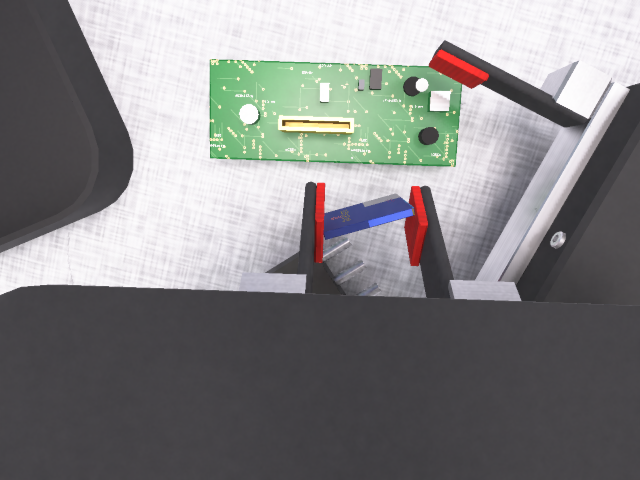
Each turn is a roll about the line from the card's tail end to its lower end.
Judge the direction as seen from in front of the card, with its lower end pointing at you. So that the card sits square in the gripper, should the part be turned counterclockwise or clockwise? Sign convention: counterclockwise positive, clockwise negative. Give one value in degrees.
18

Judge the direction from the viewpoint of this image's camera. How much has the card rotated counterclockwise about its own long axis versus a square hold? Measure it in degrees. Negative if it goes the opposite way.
18

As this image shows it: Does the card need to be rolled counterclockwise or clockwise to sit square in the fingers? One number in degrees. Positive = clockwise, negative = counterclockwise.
18

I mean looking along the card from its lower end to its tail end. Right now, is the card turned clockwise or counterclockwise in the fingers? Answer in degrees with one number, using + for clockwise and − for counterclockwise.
18
